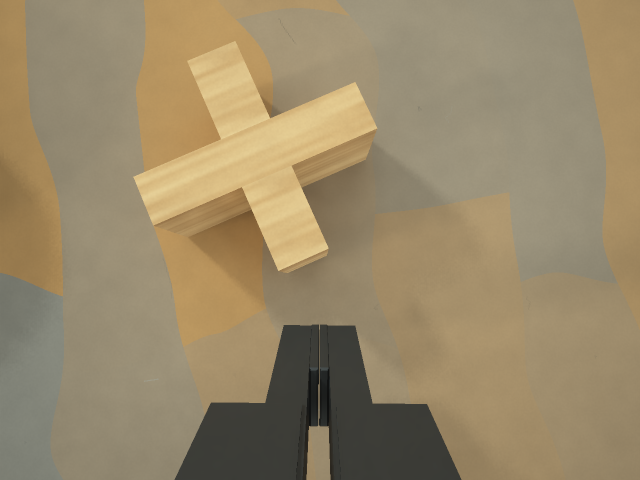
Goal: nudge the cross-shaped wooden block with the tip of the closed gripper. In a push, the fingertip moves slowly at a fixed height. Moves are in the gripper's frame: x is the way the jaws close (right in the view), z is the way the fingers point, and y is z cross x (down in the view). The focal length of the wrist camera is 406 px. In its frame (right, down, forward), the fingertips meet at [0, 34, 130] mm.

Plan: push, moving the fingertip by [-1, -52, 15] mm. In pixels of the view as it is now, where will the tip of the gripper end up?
[317, 181]

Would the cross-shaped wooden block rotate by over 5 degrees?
Yes.
